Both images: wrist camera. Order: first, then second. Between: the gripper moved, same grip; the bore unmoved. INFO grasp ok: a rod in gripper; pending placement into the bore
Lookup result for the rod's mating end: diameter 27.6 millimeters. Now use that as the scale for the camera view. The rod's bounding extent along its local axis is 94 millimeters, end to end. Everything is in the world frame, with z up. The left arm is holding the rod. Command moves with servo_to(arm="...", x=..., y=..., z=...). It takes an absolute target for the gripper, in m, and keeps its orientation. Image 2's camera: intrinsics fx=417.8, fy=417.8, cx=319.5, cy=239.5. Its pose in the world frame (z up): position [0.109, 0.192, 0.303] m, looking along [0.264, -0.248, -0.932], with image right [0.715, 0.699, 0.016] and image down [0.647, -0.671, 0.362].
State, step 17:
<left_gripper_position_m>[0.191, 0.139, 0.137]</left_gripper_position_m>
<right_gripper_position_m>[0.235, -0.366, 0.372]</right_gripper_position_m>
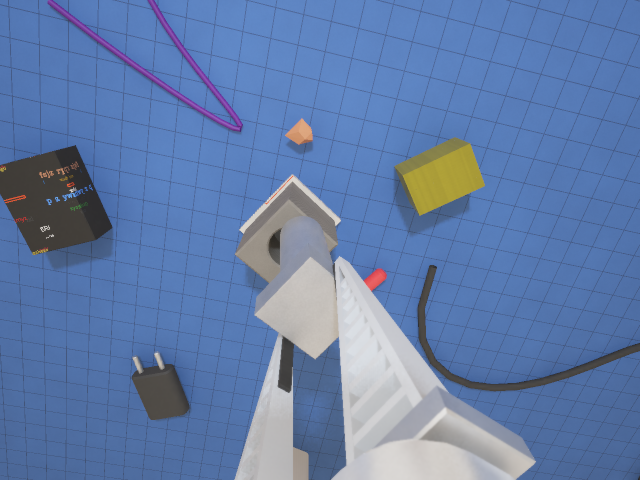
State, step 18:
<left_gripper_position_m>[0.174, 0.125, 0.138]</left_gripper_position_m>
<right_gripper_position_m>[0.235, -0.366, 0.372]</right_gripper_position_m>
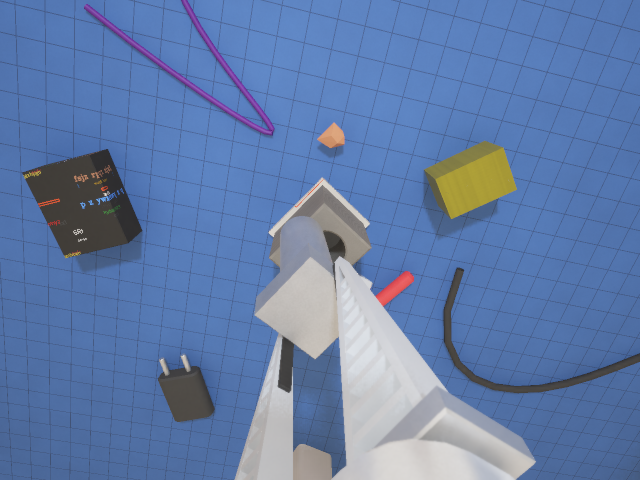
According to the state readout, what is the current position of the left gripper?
[0.174, 0.125, 0.138]
